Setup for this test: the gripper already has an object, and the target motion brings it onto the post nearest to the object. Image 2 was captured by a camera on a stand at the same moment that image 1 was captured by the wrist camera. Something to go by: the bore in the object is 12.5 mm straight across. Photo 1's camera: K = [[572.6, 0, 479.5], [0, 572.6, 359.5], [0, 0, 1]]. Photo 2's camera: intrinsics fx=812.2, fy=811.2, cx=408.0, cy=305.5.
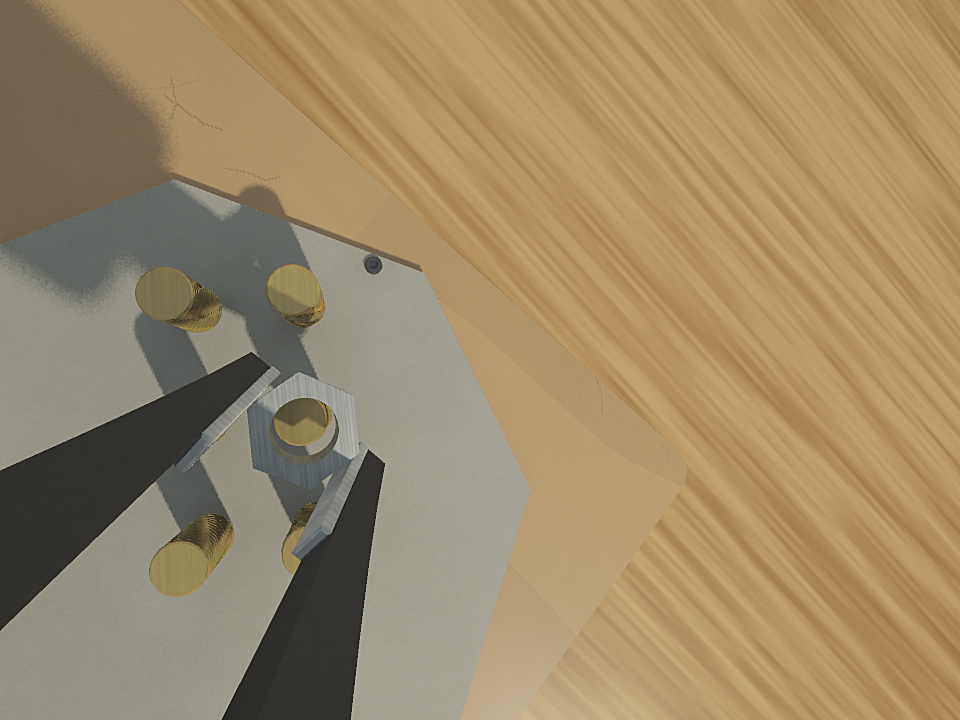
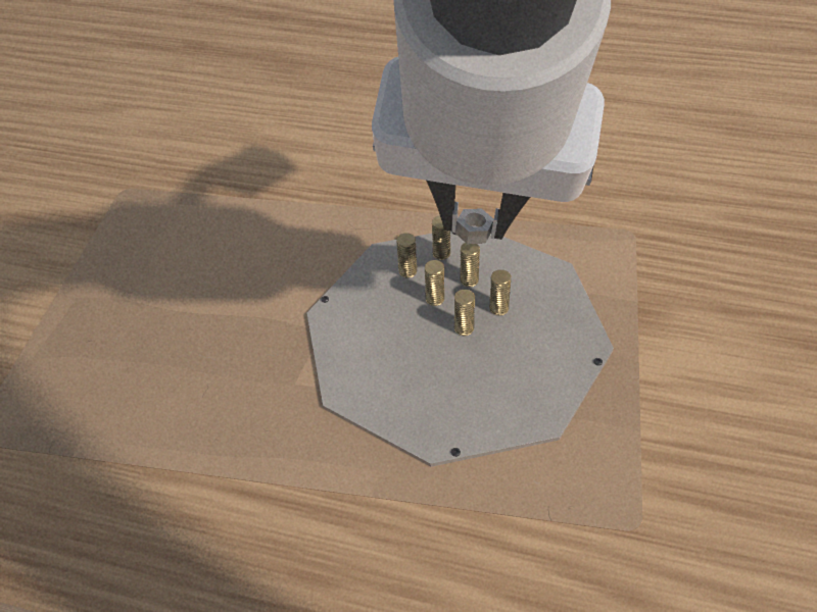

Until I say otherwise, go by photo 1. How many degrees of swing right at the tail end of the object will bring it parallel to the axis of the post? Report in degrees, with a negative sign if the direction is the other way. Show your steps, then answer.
Leading end at (304,425)
10 mm back along its center line: (304,430)
If it were straight, that would be at (299,428)
The difference has a component of 4.8 px right
At about 5.57 px/mm, that's 4.8 / 5.57 = 0.9 mm
Its tail end leans asin(0.9 / 10) = 5° that way, so its leading end points left
Final answer: -5
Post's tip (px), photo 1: (300,419)
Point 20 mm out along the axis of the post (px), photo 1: (291,425)
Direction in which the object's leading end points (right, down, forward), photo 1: [-0.30, 0.01, 0.95]
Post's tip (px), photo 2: (470,247)
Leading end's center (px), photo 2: (473,232)
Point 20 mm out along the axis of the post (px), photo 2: (470,223)
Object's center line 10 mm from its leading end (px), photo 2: (475,220)
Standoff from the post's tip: 11.8 mm
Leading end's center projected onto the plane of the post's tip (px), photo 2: (473,247)
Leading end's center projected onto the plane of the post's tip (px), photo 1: (308,422)
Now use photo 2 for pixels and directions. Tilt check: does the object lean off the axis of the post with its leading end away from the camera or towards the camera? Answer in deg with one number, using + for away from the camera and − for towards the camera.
-1
